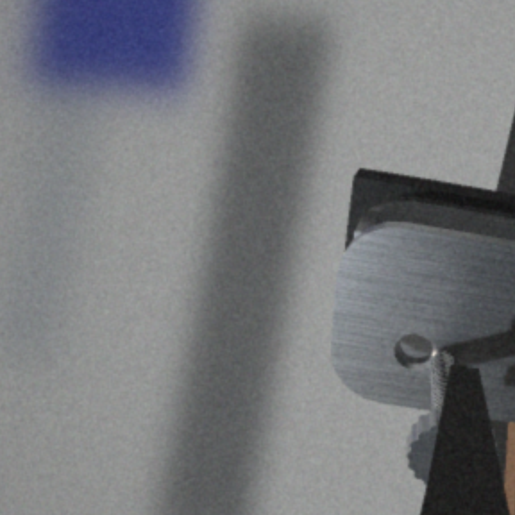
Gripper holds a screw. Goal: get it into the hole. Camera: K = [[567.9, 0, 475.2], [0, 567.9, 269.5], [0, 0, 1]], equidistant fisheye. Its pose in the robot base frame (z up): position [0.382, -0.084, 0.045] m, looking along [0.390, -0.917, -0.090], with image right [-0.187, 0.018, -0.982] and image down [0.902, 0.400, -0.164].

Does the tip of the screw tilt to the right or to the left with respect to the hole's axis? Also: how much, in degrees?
Left, 4°
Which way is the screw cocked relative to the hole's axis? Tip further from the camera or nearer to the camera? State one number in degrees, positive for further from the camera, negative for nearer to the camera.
2
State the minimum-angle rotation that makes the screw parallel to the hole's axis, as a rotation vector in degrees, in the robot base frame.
[4, 0, -3]
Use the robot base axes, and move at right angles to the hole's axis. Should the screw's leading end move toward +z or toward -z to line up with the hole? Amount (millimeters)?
+z, 5.9 mm
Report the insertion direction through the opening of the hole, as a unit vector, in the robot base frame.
[0.00, -1.00, 0.00]
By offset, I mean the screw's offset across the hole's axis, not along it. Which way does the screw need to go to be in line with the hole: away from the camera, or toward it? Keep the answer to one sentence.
It needs to go toward the camera.
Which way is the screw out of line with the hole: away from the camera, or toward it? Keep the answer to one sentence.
It is out of line away from the camera.
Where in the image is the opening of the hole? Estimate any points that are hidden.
(415, 352)
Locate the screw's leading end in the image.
(443, 363)
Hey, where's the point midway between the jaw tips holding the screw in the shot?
(452, 418)
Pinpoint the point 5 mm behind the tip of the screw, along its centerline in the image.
(445, 376)
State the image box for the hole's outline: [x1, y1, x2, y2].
[398, 337, 432, 366]
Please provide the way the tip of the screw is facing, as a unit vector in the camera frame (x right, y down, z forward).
[-0.10, -0.37, 0.92]
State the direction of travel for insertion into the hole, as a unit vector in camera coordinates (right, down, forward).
[-0.02, -0.40, 0.92]
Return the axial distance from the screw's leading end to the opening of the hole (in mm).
1.7 mm
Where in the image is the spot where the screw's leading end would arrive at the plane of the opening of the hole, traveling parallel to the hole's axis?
(444, 358)
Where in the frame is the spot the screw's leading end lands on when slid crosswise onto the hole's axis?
(415, 357)
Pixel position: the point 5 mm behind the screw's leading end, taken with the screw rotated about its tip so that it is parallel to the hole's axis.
(443, 377)
